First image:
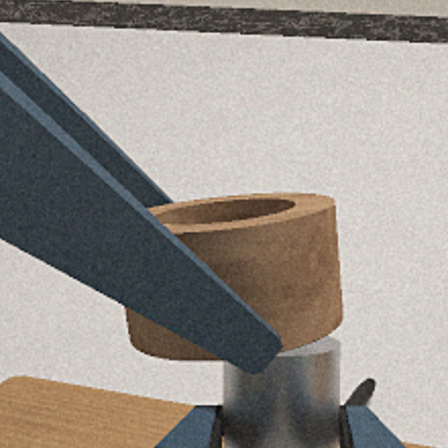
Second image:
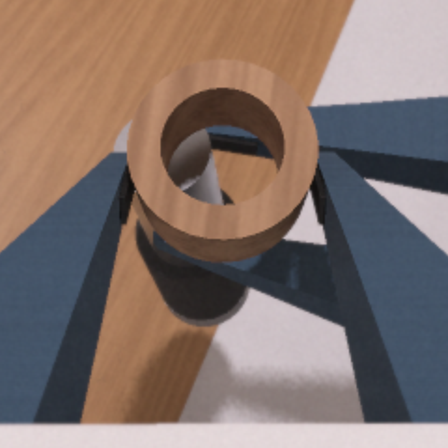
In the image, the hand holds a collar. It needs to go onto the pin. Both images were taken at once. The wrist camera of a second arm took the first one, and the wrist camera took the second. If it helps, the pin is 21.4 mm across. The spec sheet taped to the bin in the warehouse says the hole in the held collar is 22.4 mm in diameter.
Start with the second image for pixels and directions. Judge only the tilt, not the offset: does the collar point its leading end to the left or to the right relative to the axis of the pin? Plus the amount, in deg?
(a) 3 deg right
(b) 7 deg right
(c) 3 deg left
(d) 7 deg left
c
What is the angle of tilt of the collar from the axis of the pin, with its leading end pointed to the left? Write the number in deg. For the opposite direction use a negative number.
3
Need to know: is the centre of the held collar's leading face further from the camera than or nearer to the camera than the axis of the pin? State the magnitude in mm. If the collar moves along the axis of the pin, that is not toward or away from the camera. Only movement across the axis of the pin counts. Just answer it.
12.7 mm nearer
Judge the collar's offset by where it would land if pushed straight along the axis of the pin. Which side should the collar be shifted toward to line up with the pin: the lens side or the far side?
the far side
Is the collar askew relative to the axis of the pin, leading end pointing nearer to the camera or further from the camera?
Further
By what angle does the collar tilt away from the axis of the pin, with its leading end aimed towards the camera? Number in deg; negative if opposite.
-8
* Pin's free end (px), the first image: (281,342)
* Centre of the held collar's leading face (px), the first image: (237,326)
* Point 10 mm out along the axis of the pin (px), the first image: (282,287)
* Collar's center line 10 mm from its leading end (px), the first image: (230,265)
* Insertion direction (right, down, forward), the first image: [-0.01, 0.98, 0.21]
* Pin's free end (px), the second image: (161,150)
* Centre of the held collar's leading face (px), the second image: (222,177)
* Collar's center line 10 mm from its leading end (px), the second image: (222,160)
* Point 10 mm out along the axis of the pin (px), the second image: (154,128)
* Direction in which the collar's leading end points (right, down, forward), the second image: [0.00, 0.44, 0.90]
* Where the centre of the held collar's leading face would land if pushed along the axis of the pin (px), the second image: (224,189)
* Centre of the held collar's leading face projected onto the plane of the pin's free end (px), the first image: (237,361)
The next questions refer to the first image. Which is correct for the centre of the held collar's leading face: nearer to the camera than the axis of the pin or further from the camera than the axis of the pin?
Nearer
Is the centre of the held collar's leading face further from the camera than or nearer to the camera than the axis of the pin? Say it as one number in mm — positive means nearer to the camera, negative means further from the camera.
14.9
